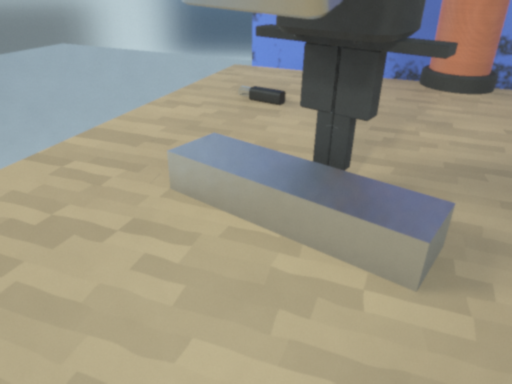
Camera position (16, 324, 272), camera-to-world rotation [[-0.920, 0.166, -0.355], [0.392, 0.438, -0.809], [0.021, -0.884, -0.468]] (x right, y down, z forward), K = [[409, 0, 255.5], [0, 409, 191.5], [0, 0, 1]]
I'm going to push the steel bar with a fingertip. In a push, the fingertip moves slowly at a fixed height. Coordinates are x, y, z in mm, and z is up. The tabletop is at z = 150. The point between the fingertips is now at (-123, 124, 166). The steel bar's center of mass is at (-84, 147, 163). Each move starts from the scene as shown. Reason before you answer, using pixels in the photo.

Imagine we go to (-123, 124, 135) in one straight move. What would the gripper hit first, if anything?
Path of the gripper's tip: (330, 165) to (326, 207)
Height above the table: 16 mm to -15 mm
After 16 mm, a finger hits the table at (324, 189).
Answer: The table

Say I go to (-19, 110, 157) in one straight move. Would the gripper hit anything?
Path of the gripper's tip: (330, 165) to (164, 194)
Height above the table: 16 mm to 7 mm
After 25 mm, a finger hits the steel bar at (289, 154).
Answer: Yes.

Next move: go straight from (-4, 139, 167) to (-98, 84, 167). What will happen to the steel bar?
Center of mass: (293, 195)
Path: (144, 207) to (269, 146)
Looking along the push, its line passes 47 mm left of the center of mass.
Pushing on the left turns it clockwise.
Answer: It slides, and turns clockwise by about 40° (seen from above).
